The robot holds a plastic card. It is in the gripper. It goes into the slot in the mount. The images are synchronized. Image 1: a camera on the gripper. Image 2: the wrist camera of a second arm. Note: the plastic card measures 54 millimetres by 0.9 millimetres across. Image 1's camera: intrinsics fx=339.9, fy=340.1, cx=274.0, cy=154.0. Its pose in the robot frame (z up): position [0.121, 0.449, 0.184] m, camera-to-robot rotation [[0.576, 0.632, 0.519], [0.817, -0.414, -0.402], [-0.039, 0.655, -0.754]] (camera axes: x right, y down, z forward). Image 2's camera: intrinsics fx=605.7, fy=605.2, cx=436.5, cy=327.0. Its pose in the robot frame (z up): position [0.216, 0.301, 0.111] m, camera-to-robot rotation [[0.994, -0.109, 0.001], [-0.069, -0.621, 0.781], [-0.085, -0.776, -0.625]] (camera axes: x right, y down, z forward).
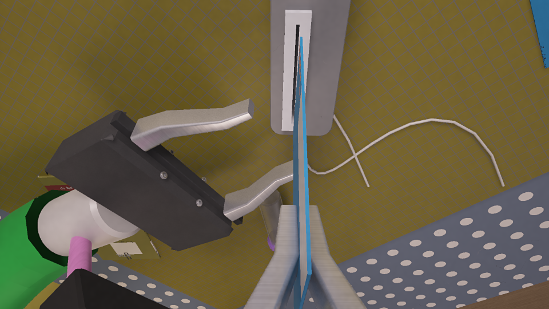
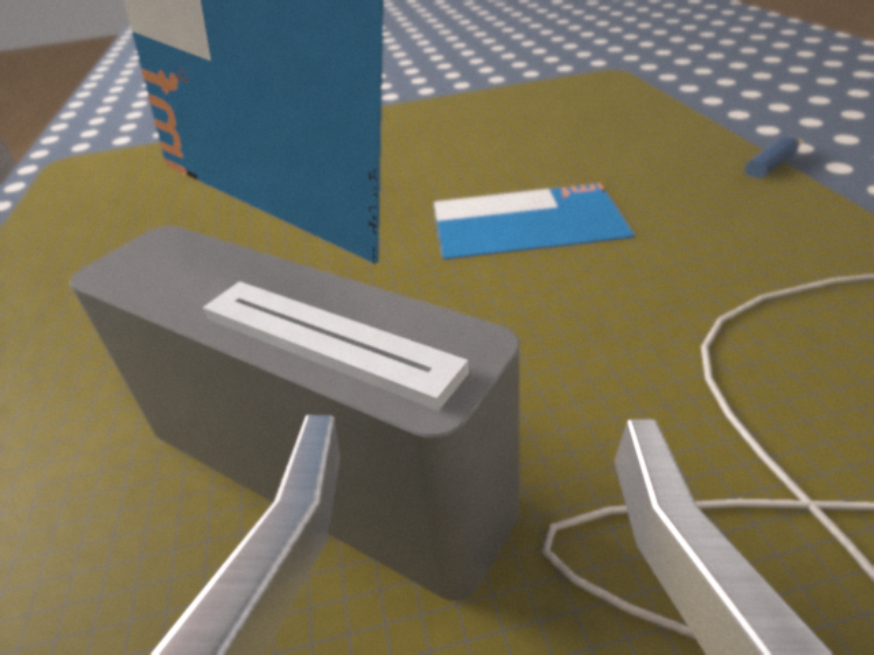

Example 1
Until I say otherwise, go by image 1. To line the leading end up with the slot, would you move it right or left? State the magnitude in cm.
0.08 cm left
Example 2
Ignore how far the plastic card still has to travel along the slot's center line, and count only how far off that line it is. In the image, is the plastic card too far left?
No
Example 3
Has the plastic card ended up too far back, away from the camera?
No
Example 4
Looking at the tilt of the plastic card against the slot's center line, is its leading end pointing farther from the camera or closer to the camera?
Closer
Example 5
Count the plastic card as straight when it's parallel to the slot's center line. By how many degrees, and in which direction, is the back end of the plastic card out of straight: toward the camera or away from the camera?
11°, away from the camera
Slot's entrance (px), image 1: (294, 79)
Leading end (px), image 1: (296, 93)
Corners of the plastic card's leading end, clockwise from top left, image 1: (299, 39), (302, 39), (294, 133), (292, 133)
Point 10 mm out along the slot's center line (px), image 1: (295, 89)
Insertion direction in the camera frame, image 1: [0.04, -0.66, 0.75]
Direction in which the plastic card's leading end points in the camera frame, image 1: [0.03, -0.79, 0.62]
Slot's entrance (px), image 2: (324, 331)
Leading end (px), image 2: (264, 210)
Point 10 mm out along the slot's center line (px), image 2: (314, 294)
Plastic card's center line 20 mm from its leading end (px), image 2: (250, 111)
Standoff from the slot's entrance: 2.73 cm
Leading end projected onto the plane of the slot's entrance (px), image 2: (296, 320)
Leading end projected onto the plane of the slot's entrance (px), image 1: (296, 63)
